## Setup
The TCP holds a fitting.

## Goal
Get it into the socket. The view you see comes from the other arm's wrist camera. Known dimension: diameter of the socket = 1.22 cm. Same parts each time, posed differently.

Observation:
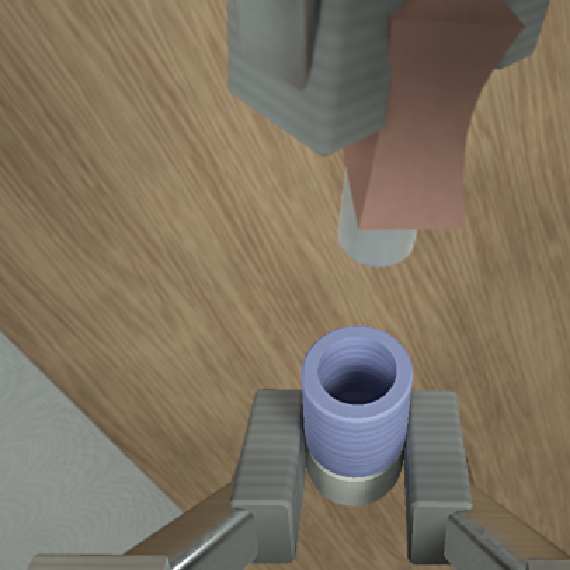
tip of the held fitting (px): (375, 239)

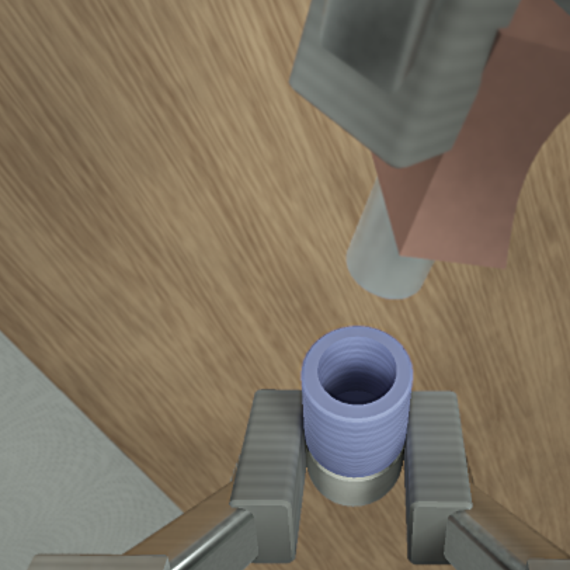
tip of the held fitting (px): (384, 269)

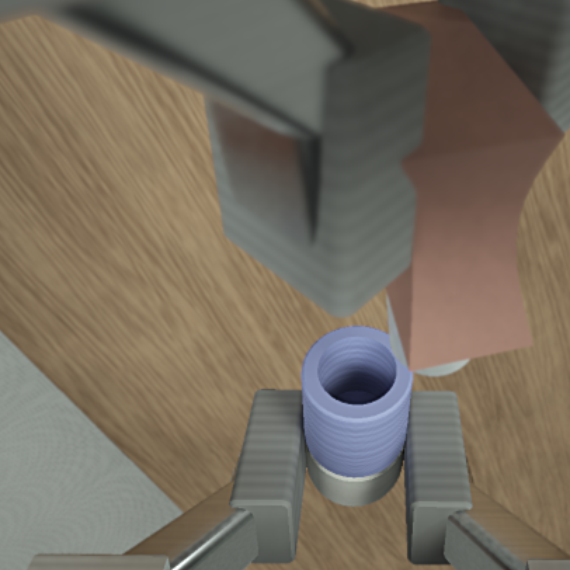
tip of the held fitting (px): (432, 340)

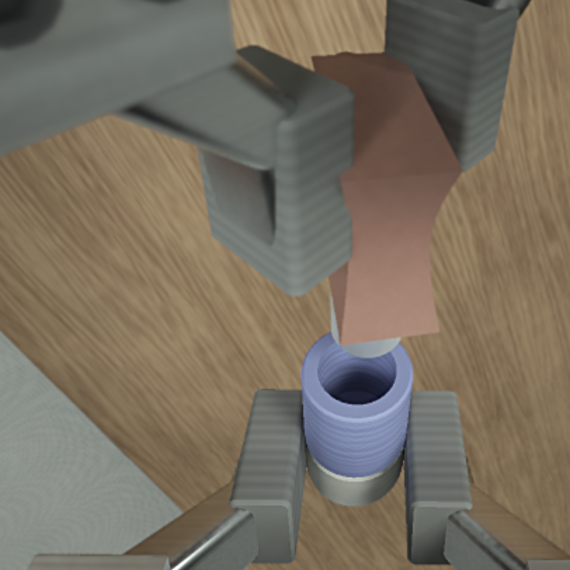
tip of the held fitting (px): (367, 329)

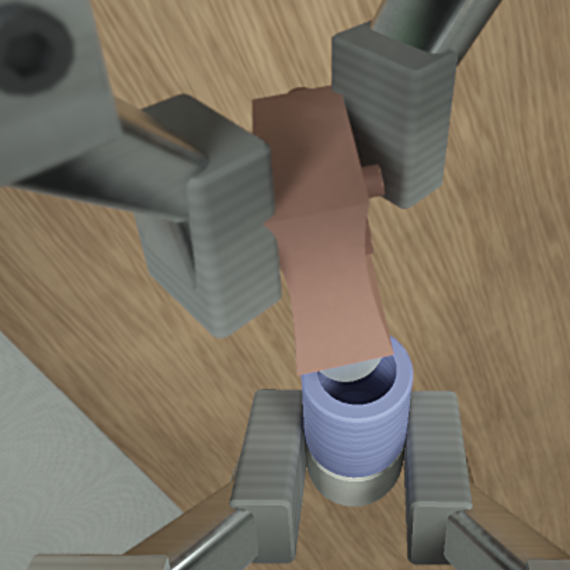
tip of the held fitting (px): (349, 352)

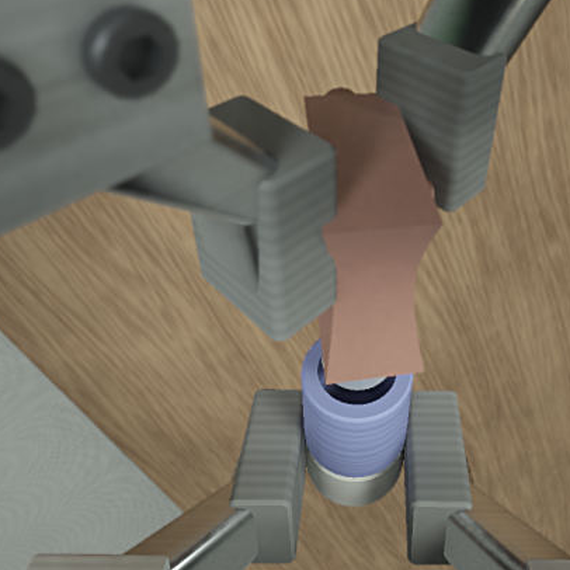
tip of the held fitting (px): (357, 360)

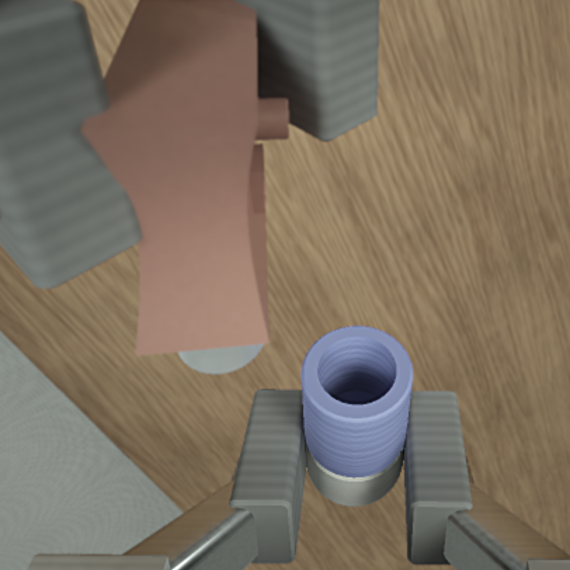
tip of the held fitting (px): (222, 338)

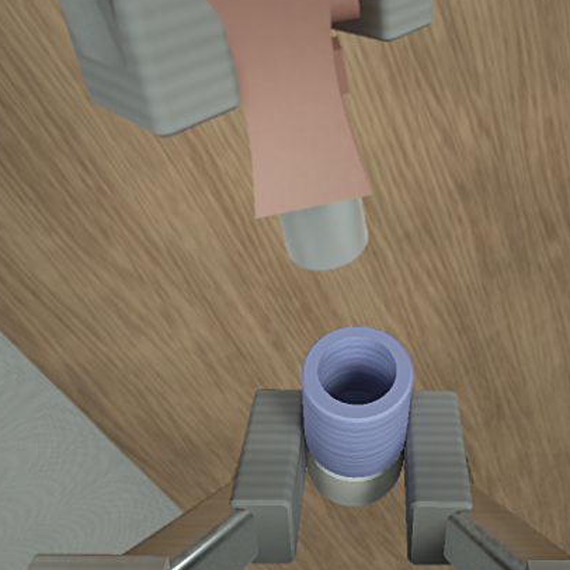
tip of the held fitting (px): (328, 245)
